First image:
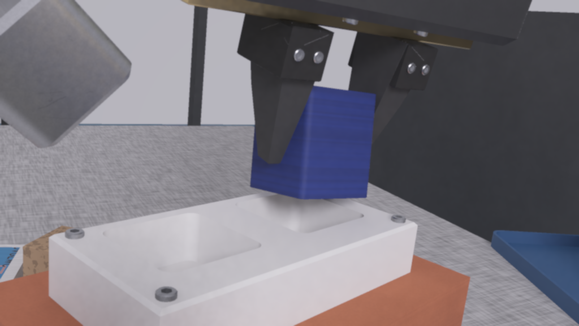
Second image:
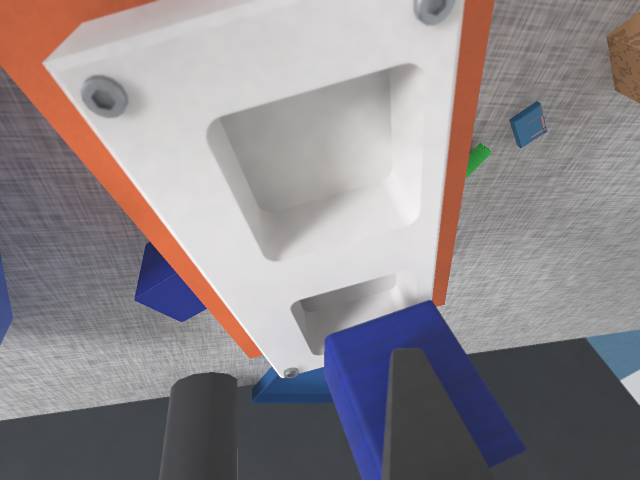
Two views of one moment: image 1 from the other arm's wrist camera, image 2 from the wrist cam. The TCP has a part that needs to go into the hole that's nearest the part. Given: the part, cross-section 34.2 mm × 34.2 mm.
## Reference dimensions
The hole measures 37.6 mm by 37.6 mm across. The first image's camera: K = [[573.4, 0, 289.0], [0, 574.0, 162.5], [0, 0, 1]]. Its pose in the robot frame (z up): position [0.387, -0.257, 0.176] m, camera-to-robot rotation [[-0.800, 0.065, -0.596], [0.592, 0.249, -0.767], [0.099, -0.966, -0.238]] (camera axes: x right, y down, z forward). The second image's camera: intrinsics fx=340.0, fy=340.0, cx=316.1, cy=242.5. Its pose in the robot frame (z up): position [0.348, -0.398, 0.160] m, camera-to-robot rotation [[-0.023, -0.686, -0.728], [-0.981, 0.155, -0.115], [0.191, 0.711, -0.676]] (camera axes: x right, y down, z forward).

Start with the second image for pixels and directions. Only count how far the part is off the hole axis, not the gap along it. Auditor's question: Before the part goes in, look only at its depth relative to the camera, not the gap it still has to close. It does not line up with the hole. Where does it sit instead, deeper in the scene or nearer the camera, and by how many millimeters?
Deeper in the scene, 6.7 mm
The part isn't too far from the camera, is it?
Yes, it is.
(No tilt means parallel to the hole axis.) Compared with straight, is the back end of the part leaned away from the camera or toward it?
Away from the camera
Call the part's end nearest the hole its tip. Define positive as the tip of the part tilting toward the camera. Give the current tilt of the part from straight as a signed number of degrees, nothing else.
7
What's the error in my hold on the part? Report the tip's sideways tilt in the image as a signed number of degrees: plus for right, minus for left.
-7°
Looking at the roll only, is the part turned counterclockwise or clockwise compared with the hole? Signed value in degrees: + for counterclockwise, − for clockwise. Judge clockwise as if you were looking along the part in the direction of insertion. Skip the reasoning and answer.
-10
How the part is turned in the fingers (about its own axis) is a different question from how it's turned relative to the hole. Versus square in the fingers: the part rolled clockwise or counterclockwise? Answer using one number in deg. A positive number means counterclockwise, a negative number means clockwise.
0
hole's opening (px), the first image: (300, 209)
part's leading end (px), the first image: (307, 192)
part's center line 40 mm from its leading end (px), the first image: (316, 90)
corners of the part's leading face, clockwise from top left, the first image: (247, 186), (312, 186), (369, 198), (301, 199)
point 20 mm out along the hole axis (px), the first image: (305, 159)
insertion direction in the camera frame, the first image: [-0.10, 0.97, 0.24]
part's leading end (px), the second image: (373, 340)
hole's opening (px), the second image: (358, 318)
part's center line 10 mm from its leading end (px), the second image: (387, 369)
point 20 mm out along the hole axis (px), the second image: (378, 379)
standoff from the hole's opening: 5.3 mm
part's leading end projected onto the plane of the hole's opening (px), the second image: (368, 325)
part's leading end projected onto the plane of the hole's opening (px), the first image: (306, 205)
